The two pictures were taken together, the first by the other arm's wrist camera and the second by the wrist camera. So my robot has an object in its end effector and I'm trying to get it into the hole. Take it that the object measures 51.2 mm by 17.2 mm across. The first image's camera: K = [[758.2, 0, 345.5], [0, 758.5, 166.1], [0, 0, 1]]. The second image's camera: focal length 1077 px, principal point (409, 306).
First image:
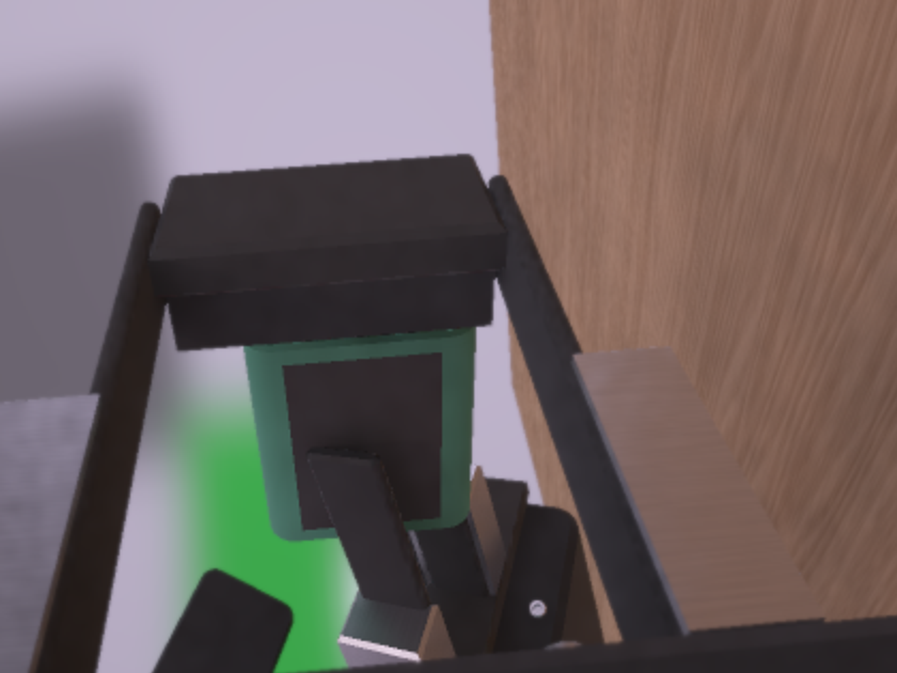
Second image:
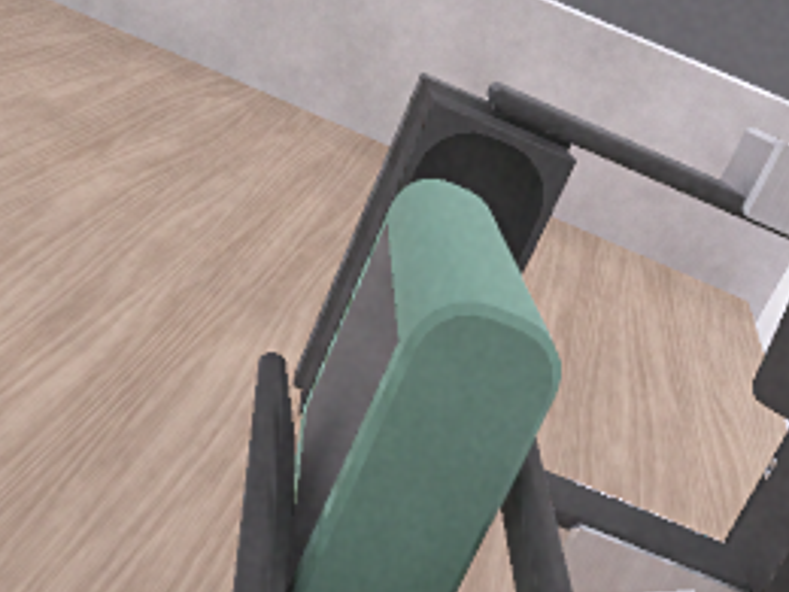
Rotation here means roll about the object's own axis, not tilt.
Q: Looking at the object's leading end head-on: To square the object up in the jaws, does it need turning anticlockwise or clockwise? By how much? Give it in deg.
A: 26.1° clockwise
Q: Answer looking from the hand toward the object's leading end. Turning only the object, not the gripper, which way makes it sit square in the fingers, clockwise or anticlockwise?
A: anticlockwise
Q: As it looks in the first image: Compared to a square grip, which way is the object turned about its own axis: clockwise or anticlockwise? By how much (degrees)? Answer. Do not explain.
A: 26.1° anticlockwise
